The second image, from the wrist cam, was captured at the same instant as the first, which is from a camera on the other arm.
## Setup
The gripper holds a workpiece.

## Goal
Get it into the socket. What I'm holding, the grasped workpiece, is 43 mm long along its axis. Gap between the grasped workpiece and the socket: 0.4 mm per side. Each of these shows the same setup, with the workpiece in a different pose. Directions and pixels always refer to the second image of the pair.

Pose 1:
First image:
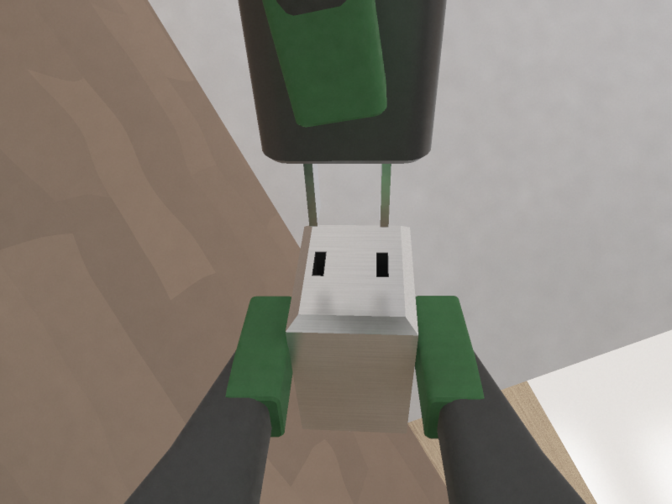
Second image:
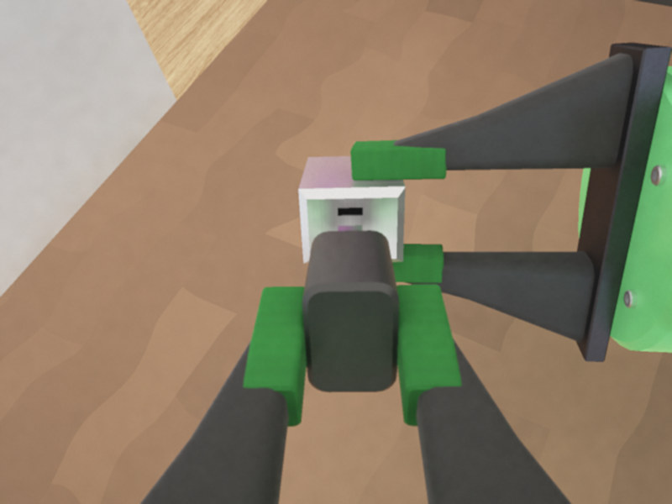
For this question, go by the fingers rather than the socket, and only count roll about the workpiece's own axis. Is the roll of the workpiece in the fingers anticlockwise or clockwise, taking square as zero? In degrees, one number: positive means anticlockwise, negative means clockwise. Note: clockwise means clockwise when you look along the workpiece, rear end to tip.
0

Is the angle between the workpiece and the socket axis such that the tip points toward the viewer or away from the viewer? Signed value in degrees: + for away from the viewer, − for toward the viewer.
0

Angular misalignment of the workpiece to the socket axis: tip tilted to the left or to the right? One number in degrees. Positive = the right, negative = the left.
0

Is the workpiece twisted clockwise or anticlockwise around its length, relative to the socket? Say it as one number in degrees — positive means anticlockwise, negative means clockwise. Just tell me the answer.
0

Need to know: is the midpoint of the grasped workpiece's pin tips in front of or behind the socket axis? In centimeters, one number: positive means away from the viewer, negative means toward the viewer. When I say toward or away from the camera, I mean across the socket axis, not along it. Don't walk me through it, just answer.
0.00
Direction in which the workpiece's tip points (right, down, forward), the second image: [0.03, -0.44, 0.90]

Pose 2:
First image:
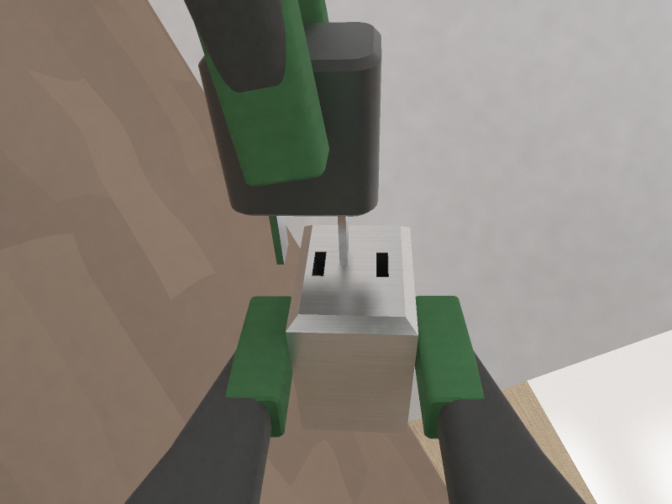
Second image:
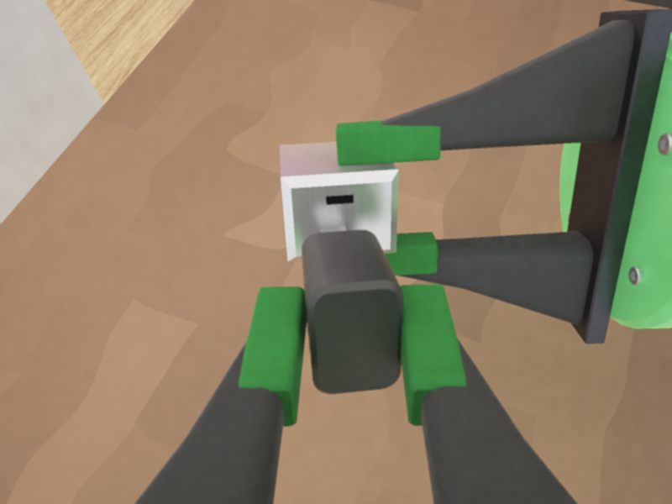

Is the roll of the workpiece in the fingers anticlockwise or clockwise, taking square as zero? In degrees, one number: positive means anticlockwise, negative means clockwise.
0

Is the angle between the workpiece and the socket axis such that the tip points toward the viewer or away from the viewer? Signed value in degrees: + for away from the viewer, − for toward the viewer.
0

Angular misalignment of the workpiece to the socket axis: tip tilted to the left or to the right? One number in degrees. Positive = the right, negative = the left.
0

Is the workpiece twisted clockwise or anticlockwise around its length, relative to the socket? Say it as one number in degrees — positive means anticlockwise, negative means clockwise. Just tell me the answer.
0

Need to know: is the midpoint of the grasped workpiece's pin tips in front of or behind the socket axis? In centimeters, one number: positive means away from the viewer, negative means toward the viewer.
0.71
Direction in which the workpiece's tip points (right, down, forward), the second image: [-0.11, -0.43, 0.89]

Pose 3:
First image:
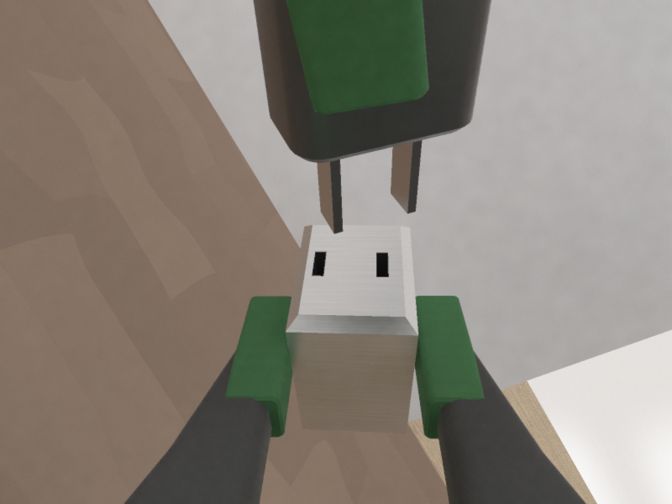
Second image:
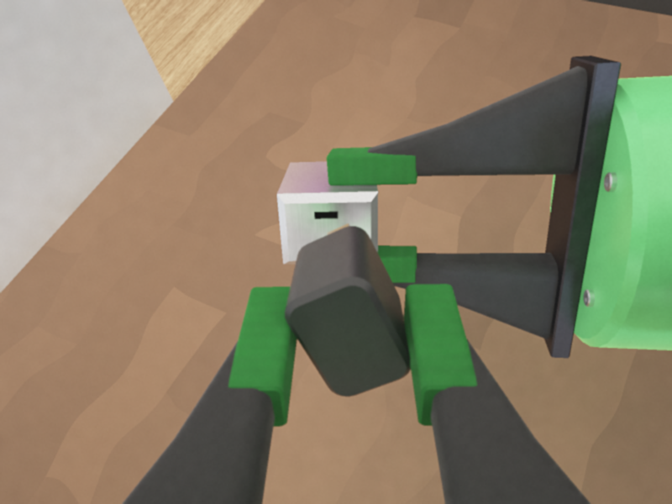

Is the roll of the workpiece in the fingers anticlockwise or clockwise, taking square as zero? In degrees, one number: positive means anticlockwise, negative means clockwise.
25

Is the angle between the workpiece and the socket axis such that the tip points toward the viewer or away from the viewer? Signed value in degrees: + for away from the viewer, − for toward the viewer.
0

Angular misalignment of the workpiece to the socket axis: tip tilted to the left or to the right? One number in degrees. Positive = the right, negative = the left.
0

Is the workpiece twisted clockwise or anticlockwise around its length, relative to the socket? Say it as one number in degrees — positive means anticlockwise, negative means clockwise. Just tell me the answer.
25

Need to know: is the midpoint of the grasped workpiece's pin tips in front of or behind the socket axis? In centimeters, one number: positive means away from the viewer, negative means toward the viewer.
-0.40
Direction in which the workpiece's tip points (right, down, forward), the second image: [0.03, -0.44, 0.90]

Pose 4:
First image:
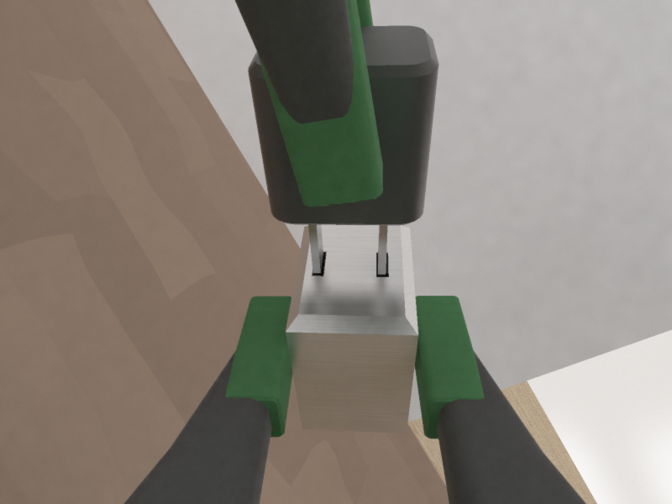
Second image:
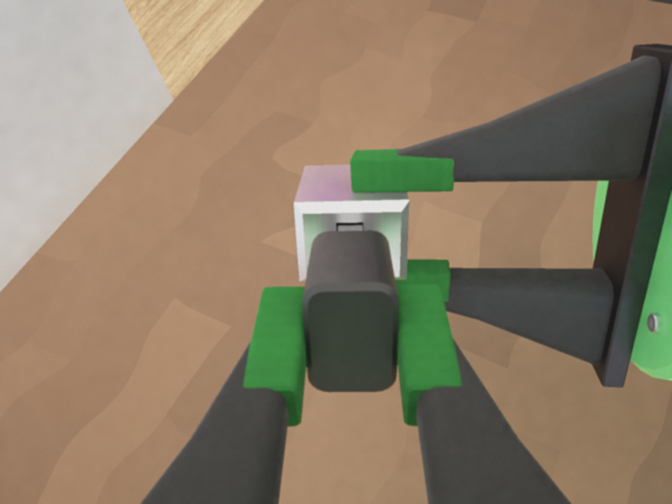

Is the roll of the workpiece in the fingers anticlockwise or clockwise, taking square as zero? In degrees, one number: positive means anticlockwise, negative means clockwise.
0

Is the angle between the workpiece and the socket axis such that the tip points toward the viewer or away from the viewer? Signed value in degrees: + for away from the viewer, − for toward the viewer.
0

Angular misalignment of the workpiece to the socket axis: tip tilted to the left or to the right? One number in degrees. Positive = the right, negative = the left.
0

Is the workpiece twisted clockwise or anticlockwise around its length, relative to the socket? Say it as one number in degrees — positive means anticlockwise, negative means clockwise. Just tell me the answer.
0

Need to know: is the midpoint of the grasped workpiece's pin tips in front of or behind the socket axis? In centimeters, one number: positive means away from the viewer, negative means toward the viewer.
0.02
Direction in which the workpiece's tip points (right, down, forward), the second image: [0.03, -0.44, 0.90]

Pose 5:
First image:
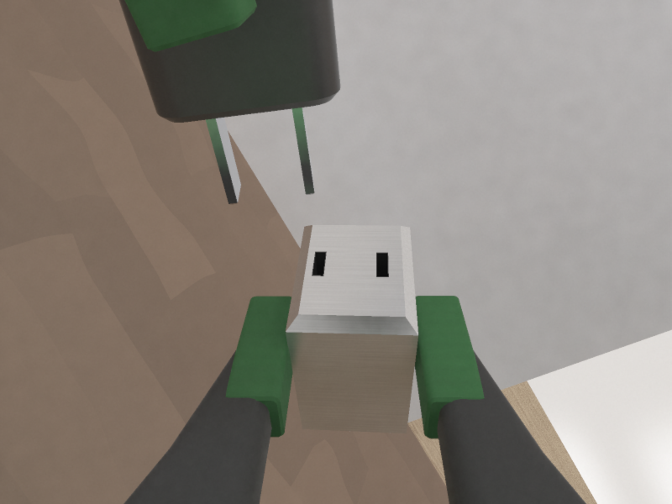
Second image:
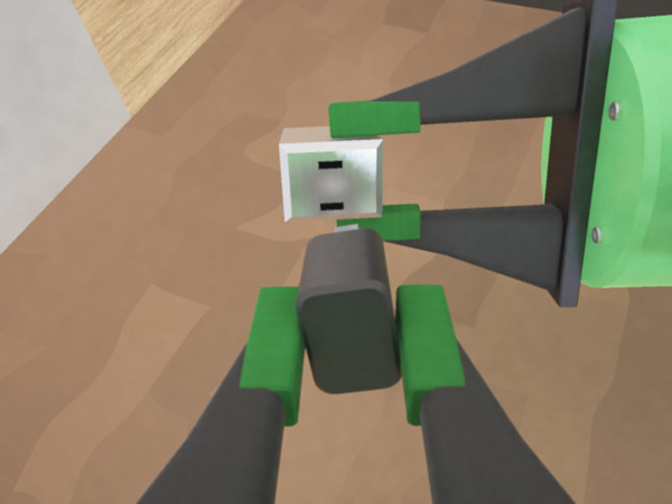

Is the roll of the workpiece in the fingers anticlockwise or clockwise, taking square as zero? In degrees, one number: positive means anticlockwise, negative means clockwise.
8

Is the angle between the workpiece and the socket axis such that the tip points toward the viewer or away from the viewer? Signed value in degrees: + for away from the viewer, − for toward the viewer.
-3

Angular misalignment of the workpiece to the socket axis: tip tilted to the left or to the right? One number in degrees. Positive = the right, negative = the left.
6

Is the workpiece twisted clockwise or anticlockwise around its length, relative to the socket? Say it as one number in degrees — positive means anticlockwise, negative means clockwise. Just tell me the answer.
8

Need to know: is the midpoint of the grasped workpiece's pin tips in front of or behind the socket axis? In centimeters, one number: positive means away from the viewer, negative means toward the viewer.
1.31
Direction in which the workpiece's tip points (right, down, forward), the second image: [0.03, -0.44, 0.90]
